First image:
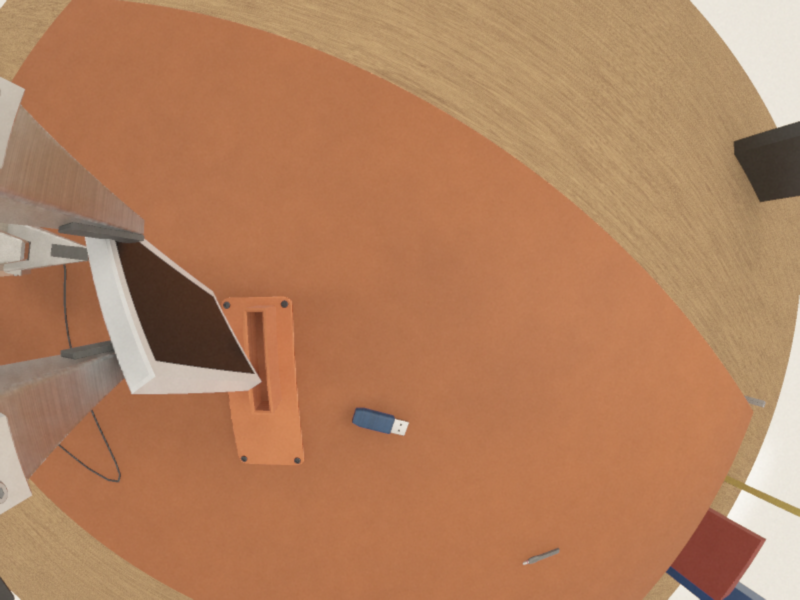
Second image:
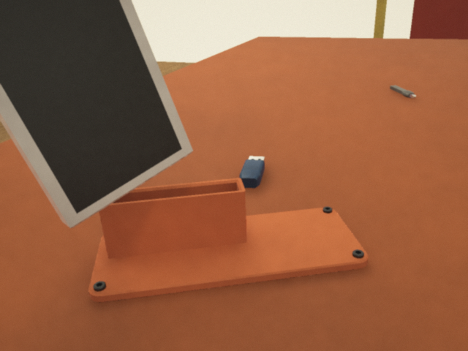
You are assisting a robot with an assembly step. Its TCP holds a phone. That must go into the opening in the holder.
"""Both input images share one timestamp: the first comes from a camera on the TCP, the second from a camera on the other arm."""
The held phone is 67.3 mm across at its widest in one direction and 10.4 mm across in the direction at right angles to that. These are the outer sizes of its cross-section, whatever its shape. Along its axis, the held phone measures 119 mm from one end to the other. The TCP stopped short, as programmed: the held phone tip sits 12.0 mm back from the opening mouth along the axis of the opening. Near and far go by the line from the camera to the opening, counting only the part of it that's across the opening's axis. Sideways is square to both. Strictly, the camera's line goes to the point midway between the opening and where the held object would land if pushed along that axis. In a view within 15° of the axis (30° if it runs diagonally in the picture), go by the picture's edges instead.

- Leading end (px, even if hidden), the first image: (228, 339)
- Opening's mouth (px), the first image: (257, 363)
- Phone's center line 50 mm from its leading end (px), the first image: (194, 326)
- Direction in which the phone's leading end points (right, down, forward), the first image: [-0.15, 0.24, 0.96]
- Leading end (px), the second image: (132, 186)
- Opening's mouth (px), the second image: (172, 191)
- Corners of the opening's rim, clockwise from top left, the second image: (106, 193), (236, 180), (239, 189), (103, 203)
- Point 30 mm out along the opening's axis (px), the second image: (166, 136)
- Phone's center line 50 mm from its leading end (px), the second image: (82, 86)
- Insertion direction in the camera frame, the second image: [0.03, 0.91, 0.42]
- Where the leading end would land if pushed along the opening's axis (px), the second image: (136, 208)
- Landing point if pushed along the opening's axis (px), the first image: (235, 336)

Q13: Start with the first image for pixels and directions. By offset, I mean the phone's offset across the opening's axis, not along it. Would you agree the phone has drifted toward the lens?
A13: No

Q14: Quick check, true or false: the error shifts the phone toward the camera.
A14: False

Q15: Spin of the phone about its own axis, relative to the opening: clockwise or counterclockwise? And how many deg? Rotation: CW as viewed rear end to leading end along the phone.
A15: Counterclockwise, 32 deg

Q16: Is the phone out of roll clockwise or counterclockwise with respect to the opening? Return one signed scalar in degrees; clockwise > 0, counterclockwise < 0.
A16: -32

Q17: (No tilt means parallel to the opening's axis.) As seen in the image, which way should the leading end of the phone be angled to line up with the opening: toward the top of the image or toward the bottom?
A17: top

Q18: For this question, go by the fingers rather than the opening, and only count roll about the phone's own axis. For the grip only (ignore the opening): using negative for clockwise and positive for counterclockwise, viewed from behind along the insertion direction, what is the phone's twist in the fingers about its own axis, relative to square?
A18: 32°
